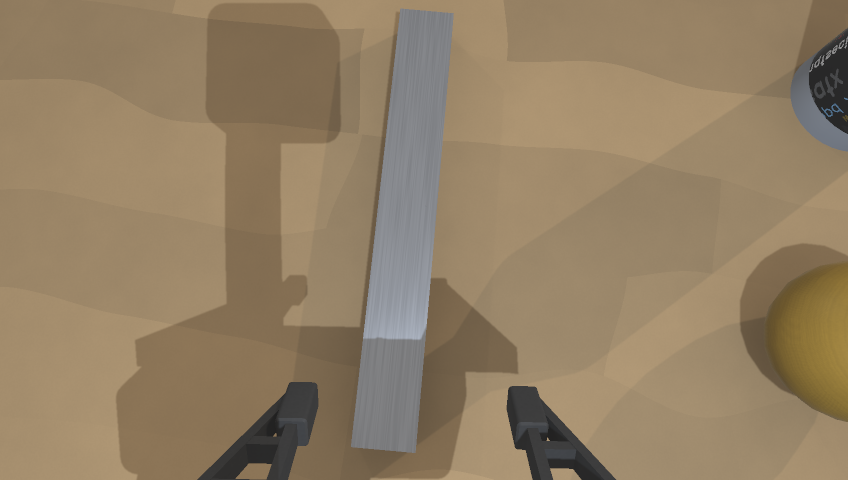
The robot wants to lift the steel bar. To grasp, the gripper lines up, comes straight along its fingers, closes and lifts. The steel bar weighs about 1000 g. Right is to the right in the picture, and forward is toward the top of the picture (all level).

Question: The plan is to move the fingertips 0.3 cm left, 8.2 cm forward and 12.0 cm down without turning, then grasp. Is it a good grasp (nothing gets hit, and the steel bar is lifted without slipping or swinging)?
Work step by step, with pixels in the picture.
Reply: Open fingertips: (360, 213) and (456, 215)
Their height above the table: 1.3 cm
Way in: clear.
The fingers overlap it by 1.1 cm from their tips.
Width at the pads: 2.8 cm
Once gripped, the pads press on it about 5° from head-on.
Weight: about 1000 g
Center of mass: (407, 215)
The pads can hold that.
Answer: Yes
